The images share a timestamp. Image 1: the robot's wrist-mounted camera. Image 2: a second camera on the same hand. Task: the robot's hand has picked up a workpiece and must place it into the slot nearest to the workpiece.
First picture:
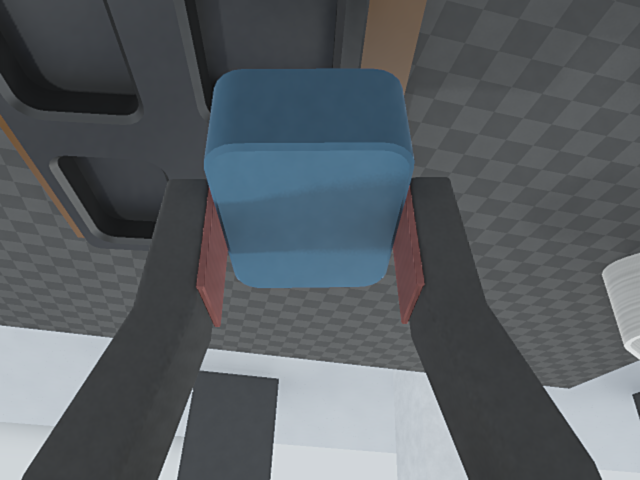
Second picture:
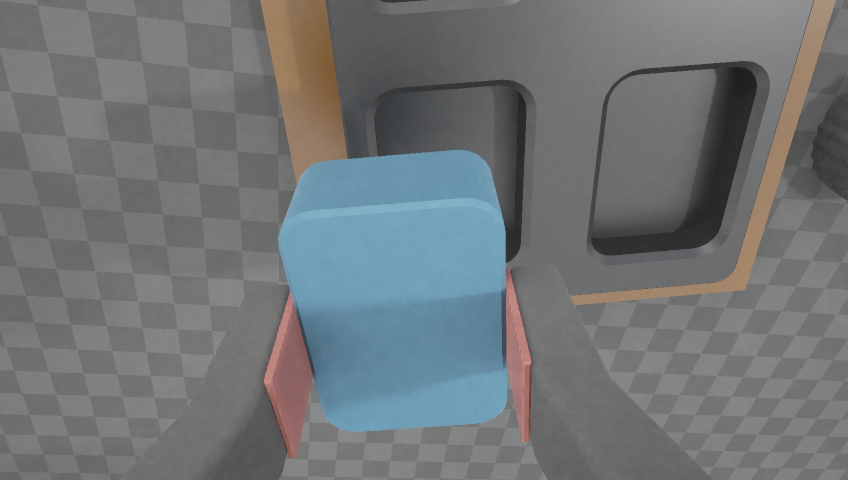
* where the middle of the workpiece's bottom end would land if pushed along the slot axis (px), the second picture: [399, 191]
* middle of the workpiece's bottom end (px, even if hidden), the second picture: [405, 268]
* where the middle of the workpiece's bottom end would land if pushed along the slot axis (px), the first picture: [316, 63]
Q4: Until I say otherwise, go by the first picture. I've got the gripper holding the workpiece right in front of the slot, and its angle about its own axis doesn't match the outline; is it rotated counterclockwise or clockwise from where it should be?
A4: It's rotated 2° counterclockwise from where it should be.
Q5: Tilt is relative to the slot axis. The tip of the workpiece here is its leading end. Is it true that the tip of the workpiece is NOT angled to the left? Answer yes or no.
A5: no
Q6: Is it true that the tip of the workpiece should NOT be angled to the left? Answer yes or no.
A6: yes
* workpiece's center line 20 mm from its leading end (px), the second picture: [403, 333]
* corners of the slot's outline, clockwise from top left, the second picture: [371, 98], [529, 85], [521, 267], [390, 279]
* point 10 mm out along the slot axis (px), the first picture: [259, 81]
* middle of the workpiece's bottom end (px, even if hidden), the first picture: [309, 159]
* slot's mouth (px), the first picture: [263, 56]
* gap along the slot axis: 34 mm
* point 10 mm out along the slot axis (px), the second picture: [458, 210]
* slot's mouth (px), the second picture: [453, 191]
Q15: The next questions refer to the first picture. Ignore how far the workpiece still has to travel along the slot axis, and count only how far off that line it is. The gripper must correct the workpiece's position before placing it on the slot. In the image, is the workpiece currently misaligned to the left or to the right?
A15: To the right
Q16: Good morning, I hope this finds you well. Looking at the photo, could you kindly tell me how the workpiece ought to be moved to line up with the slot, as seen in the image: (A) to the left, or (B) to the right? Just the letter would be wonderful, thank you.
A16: A
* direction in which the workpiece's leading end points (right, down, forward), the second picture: [-0.01, -0.54, 0.84]
